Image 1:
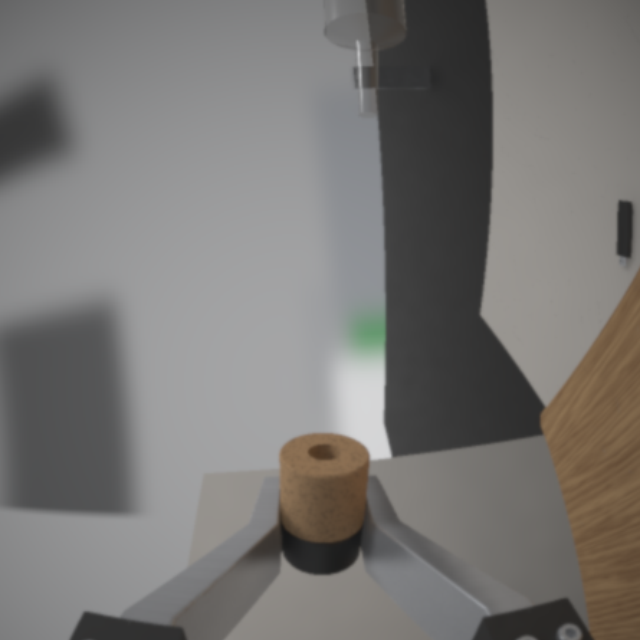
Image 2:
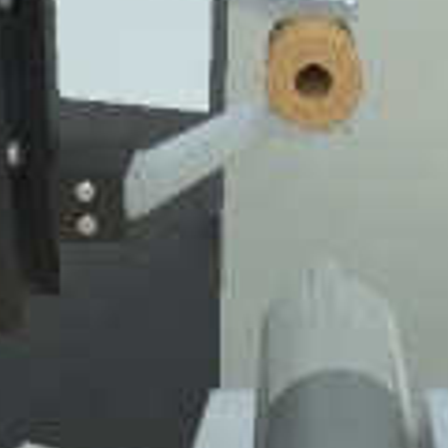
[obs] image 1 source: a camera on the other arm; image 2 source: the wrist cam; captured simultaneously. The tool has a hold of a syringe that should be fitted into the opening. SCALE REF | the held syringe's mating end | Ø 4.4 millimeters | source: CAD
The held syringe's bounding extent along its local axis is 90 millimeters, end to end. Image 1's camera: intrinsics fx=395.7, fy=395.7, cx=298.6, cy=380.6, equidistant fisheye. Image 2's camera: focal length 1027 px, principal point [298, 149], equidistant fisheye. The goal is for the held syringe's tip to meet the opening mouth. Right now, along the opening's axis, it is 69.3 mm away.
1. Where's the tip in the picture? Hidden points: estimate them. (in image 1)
[368, 115]
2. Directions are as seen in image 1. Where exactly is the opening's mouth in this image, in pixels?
[324, 451]
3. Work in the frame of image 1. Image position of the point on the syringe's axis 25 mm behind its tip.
[364, 12]
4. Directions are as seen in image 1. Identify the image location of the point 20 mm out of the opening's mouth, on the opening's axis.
[327, 363]
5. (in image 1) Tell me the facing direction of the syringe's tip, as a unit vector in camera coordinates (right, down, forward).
[0.00, 0.95, 0.32]
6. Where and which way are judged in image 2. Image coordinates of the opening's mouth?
[313, 82]
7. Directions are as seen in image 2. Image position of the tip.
[323, 266]
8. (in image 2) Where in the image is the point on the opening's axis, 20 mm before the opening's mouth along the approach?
[315, 111]
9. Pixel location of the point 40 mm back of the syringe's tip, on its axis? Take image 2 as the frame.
[335, 432]
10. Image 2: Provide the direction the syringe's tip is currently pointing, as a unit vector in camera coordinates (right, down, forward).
[-0.01, -0.32, 0.95]
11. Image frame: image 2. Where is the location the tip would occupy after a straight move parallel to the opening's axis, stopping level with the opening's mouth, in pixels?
[313, 118]
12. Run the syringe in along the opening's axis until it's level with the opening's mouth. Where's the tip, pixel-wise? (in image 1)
[359, 451]
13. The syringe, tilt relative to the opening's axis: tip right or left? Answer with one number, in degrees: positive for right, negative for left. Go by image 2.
0
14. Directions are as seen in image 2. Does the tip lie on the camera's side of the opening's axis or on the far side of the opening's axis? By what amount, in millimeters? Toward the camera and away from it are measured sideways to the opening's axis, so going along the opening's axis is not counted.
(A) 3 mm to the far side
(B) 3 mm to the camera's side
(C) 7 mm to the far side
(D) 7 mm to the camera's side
C
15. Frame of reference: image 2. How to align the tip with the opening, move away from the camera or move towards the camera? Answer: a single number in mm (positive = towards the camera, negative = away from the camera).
7
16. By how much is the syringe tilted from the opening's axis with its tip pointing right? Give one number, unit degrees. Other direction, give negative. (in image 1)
0
